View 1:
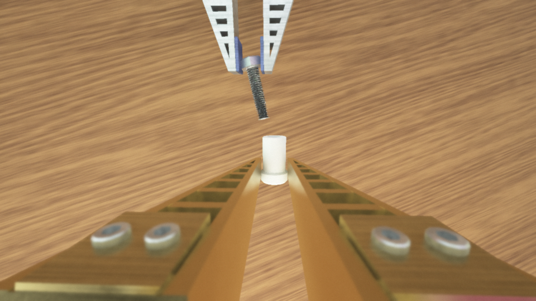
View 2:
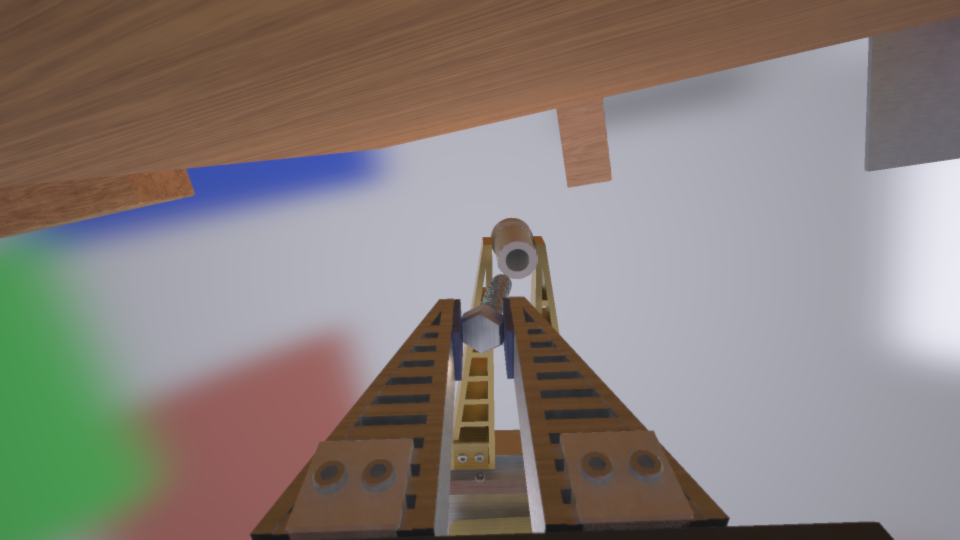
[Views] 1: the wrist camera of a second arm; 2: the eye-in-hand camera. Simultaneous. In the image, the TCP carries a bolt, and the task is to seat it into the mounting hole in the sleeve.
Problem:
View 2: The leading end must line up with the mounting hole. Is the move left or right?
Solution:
right

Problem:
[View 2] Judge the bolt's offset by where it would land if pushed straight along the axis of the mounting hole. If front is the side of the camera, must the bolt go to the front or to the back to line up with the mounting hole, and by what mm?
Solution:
To the front, 3.2 mm.

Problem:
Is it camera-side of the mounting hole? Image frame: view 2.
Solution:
No.

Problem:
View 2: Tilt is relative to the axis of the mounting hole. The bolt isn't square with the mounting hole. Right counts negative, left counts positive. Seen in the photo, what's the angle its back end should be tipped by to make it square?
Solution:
-12°

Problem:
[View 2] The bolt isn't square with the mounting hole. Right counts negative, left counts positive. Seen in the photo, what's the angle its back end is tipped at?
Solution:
12°
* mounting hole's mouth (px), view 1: [274, 136]
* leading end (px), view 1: [263, 119]
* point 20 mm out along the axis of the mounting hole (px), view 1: [274, 106]
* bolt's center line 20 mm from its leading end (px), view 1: [256, 87]
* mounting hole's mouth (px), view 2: [517, 260]
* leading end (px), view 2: [501, 283]
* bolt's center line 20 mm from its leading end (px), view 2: [491, 307]
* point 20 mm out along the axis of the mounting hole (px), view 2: [522, 279]
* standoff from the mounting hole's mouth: 12.0 mm
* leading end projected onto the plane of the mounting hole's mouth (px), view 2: [500, 271]
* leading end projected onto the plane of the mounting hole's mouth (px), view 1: [264, 137]
